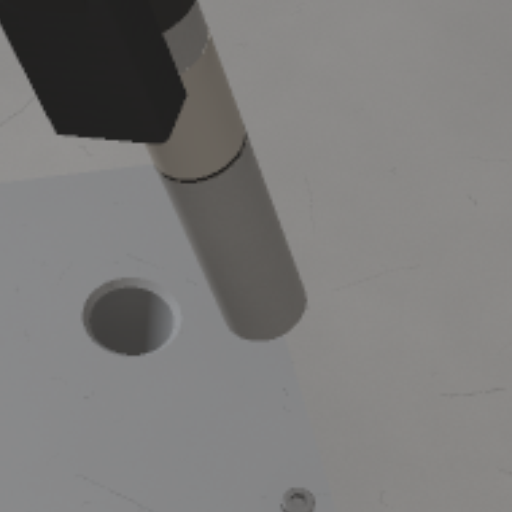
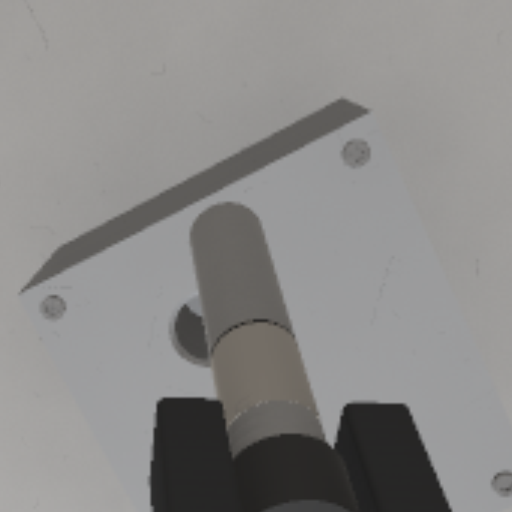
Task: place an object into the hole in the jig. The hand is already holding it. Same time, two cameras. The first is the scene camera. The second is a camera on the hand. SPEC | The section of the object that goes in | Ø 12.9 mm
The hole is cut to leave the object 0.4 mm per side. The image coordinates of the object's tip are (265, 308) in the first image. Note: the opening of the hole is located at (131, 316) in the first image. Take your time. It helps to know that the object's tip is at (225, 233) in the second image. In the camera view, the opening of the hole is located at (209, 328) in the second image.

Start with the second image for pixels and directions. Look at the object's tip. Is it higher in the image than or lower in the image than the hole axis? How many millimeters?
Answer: 21 mm higher
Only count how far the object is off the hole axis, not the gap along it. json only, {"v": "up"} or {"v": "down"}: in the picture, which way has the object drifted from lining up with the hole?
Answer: {"v": "up"}
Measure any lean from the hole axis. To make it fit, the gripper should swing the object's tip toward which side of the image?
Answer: Right
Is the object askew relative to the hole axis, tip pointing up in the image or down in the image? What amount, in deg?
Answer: 17.5 deg up
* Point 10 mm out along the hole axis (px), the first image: (134, 278)
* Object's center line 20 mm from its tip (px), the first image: (233, 230)
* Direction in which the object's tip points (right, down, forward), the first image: [0.31, 0.52, 0.80]
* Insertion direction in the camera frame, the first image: [-0.02, 0.57, 0.82]
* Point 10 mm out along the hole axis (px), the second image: (208, 341)
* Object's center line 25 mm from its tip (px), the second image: (242, 305)
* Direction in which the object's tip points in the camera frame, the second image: [0.02, -0.61, 0.80]
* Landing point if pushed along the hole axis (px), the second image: (225, 220)
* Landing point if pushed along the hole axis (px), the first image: (256, 363)
